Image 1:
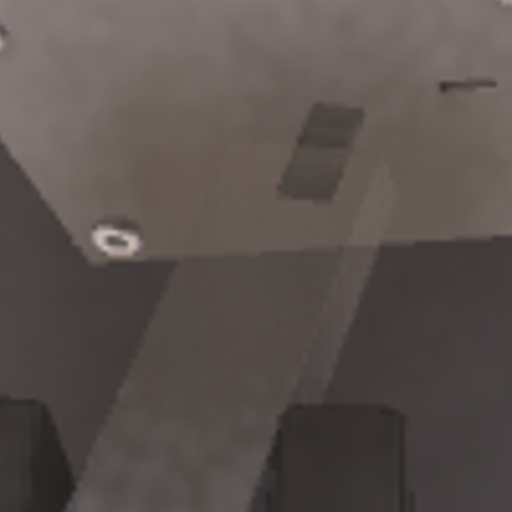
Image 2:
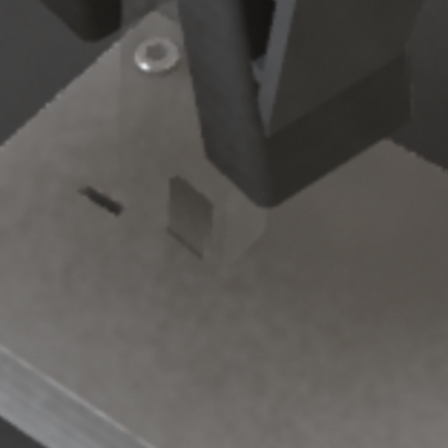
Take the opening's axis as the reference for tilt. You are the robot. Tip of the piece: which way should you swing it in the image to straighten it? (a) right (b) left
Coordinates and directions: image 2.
a
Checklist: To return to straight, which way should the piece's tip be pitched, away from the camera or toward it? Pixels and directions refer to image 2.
The tip should be pitched 8° toward the camera.
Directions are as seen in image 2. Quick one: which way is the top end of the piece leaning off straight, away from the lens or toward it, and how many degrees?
Toward the lens, 8°
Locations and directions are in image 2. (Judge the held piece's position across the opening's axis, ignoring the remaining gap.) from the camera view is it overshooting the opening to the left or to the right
to the right
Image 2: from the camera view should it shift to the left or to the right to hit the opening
to the left
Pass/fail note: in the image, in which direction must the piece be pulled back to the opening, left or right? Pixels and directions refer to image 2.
Left
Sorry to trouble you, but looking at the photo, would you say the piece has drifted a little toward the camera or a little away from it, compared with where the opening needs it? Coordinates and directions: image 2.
toward
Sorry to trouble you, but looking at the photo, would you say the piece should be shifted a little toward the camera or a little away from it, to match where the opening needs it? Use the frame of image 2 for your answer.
away
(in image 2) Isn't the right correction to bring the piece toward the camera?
No
